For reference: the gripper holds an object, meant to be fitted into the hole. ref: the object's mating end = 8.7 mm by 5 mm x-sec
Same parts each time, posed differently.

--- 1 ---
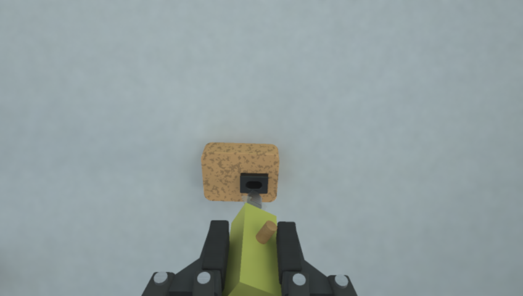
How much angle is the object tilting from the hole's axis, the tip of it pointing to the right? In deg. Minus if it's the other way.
0
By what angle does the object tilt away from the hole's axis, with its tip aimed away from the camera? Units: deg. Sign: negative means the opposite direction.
2
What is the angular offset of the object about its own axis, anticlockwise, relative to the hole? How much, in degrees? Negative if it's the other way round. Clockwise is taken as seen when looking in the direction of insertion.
-28

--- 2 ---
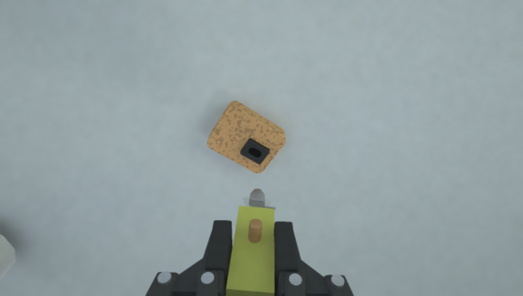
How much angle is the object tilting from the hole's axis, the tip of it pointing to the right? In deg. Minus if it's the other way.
2
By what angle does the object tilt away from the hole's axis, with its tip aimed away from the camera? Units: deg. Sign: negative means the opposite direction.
-2
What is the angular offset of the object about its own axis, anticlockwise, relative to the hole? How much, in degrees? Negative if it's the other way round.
29

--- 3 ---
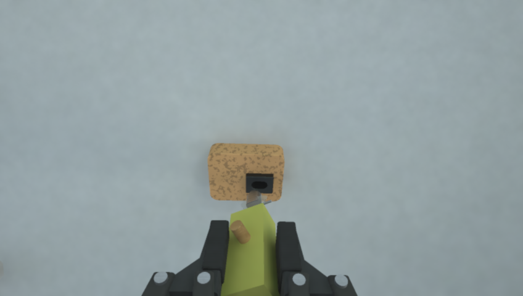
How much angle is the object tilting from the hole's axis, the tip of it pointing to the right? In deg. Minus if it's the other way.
0
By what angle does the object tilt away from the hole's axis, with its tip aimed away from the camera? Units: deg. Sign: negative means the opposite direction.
2
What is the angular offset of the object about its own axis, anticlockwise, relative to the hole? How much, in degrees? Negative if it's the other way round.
26

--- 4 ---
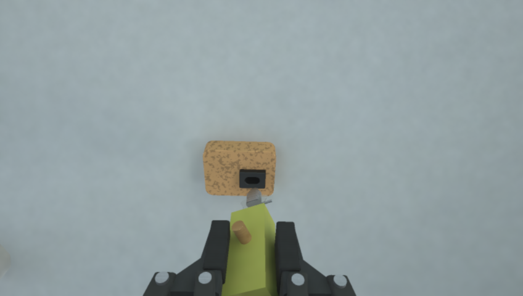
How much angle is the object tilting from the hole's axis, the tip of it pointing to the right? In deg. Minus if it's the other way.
0
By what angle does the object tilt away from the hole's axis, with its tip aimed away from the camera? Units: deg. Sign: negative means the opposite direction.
0
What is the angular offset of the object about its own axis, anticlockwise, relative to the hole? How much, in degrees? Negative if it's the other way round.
23
